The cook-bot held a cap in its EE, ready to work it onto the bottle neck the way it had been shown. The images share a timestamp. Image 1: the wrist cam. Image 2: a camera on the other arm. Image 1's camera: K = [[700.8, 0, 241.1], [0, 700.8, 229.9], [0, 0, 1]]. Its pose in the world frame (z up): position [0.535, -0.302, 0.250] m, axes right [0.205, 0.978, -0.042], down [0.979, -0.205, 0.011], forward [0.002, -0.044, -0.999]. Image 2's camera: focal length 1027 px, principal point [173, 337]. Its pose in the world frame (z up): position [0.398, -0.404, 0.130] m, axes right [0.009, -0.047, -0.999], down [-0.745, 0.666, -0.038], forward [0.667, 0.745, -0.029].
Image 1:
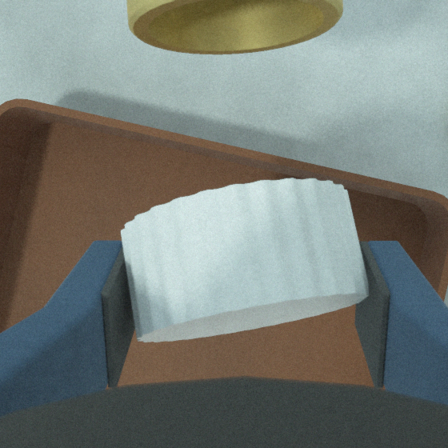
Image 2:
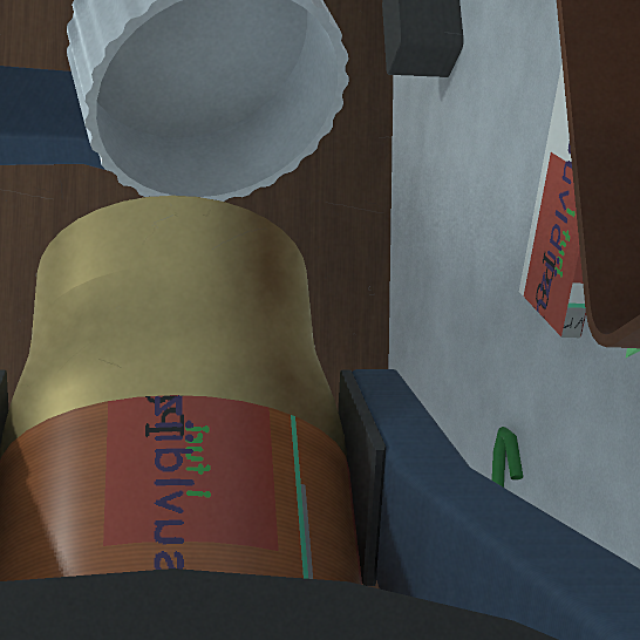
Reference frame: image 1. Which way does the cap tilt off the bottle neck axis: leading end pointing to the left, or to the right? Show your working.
Leading end at [235, 216]
10 mm back along its center line: [244, 269]
If it were straight, that would be at [238, 270]
The difference has a component of 6.4 px to the right
At about 5.42 px/mm, that's 6.4 / 5.42 = 1.2 mm
Its tail end leans asin(1.2 / 10) = 7° that way, so its leading end points to the left
=> left

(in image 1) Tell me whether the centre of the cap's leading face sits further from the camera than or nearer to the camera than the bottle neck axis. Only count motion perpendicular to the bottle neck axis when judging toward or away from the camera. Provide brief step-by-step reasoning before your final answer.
Image 1: leading end at [235, 216], bottle neck at [236, 26]
Image 2: leading end at [218, 102], bottle neck at [171, 281]
Let g be the gap along the axis, d the offset away from image 1's camera, and s the offset to the right in image 1
s ≈ -2.5 mm
In image 1 it looks 33.9 mm out along the axis: 0.96 g + 0.29 d = 33.9
In image 2 it looks 7.5 mm across the axis (right is positive): 1.0 d - 0.01 s = 7.5
Solving: g = 33.1 mm, d = 7.5 mm
=> further

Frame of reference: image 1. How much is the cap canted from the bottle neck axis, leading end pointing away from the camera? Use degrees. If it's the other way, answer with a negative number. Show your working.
If it were straight, the cap would be seen about 88° from end-on
It's seen about 76° from end-on
Its tail end leans 88 - 76 = 12° nearer to the camera, so its leading end points further from the camera
=> 12

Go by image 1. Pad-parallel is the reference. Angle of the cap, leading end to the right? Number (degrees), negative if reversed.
-11
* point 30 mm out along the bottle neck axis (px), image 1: [247, 196]
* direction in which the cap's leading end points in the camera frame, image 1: [-0.18, -0.96, 0.22]
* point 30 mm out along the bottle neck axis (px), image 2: [171, 128]
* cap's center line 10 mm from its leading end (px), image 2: [204, 65]
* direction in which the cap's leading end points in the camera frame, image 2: [0.21, 0.74, -0.64]
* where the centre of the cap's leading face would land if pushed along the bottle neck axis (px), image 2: [226, 270]
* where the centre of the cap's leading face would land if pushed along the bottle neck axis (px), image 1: [223, 39]

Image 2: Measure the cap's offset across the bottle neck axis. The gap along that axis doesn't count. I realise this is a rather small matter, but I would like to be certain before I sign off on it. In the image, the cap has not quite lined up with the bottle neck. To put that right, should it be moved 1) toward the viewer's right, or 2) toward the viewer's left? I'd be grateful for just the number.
2

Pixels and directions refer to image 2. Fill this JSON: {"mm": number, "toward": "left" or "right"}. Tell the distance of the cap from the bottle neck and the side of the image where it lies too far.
{"mm": 7.6, "toward": "right"}
